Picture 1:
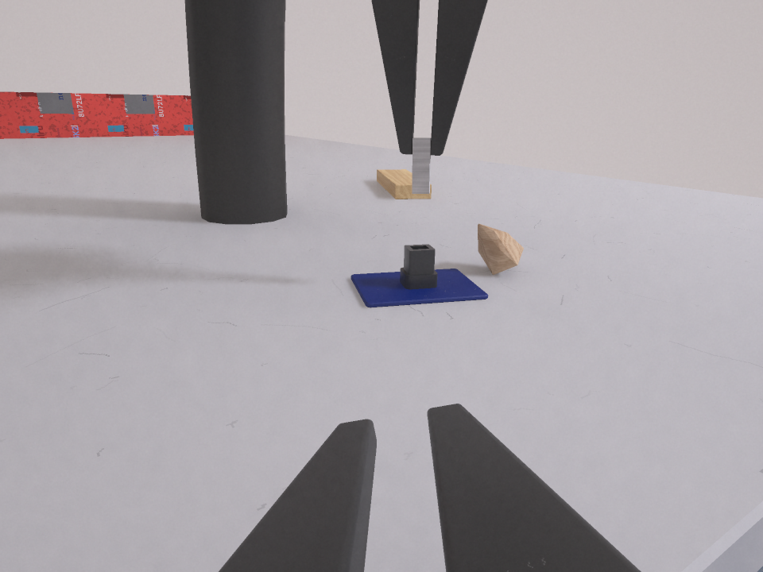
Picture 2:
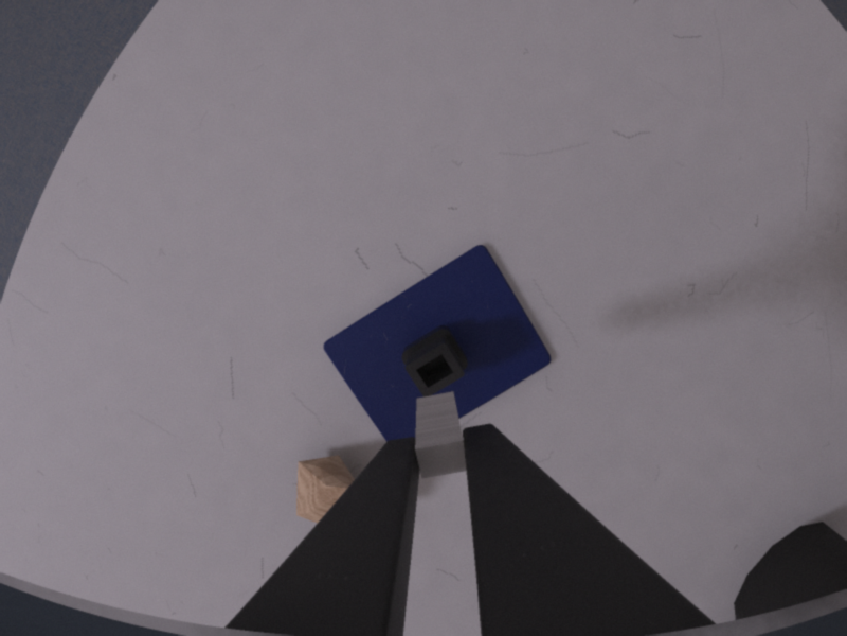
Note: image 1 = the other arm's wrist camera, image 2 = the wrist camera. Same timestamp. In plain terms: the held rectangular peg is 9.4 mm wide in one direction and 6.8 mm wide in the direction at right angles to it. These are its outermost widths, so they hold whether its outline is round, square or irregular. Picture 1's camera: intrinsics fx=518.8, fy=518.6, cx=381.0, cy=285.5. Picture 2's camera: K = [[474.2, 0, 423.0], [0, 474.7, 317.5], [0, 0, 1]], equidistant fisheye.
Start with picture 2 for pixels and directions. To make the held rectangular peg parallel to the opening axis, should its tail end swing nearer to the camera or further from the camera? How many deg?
1° nearer
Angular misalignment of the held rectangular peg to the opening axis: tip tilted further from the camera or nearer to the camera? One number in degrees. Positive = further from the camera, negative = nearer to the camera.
-1
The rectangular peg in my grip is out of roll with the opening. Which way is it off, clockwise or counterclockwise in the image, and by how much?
Clockwise, by 21°.
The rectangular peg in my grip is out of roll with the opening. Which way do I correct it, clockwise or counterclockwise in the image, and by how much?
Counterclockwise, by 21°.
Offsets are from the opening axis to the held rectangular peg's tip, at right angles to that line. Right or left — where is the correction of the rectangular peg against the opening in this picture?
Left
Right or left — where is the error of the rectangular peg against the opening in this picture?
Right
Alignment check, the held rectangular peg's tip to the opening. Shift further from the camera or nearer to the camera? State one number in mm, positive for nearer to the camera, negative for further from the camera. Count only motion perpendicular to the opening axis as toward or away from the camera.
1.2
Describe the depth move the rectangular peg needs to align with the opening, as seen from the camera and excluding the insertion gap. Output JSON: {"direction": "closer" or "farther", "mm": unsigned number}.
{"direction": "closer", "mm": 1.2}
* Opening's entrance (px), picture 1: [419, 247]
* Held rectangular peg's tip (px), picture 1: [420, 193]
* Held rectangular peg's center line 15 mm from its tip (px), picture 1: [421, 165]
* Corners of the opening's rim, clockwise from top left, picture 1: [409, 246], [425, 245], [429, 248], [413, 249]
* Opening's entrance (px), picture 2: [434, 371]
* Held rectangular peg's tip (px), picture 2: [437, 407]
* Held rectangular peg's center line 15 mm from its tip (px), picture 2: [439, 431]
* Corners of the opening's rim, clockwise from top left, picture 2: [415, 369], [441, 354], [453, 372], [427, 388]
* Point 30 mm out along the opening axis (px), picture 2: [434, 402]
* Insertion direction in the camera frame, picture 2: [0.02, -0.15, 0.99]
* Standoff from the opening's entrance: 30.6 mm
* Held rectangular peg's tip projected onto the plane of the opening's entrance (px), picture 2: [437, 374]
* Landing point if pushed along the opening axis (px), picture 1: [418, 246]
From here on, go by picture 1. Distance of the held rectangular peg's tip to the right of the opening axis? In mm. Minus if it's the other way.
-0.4
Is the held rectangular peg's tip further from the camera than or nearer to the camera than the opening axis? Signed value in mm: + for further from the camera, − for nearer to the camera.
1.3
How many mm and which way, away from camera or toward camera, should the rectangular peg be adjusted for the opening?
1.3 mm toward the camera.
